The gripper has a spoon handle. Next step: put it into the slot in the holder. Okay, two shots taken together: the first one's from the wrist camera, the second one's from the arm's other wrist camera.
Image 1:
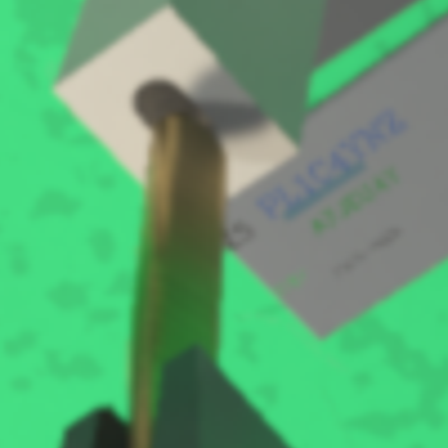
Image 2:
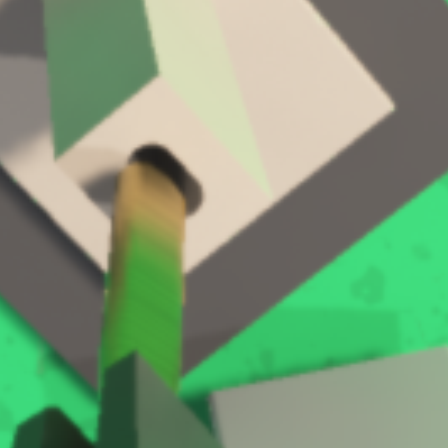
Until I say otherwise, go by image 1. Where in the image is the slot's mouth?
[176, 120]

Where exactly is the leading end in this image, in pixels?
[191, 129]

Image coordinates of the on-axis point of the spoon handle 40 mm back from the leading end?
[174, 340]

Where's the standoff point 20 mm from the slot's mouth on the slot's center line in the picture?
[147, 230]

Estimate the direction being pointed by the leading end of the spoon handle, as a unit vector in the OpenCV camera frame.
[0.00, -0.55, 0.84]

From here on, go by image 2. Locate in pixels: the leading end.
[151, 177]

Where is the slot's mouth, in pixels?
[165, 181]

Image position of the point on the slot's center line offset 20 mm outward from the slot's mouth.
[179, 256]

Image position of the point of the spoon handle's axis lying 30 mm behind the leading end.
[143, 314]

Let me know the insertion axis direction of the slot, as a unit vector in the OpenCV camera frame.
[-0.10, -0.48, 0.87]

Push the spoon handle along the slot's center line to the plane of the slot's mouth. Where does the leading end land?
[151, 176]

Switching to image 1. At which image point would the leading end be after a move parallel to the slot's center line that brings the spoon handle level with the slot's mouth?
[191, 127]

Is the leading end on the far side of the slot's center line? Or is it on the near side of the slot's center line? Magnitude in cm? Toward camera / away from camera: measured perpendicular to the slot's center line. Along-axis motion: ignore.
Far side, 0.03 cm

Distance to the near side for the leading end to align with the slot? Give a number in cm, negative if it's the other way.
0.03

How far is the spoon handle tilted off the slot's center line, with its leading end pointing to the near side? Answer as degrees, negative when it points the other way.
-5.5

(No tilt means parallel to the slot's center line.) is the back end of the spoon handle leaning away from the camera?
no

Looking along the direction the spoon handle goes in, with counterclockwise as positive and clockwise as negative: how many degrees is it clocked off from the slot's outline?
13.4°

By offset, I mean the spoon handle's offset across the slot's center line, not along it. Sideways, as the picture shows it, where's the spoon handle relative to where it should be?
Too far right

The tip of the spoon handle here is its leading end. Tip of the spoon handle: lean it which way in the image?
Right

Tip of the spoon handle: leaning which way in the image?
Left

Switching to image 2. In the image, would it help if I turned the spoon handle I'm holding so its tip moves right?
No

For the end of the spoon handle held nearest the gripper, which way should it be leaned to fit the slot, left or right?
right

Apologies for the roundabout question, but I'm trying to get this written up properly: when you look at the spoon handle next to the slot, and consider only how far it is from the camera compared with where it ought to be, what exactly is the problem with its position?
It's too close to the camera

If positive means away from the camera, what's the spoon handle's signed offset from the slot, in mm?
-1.0 mm
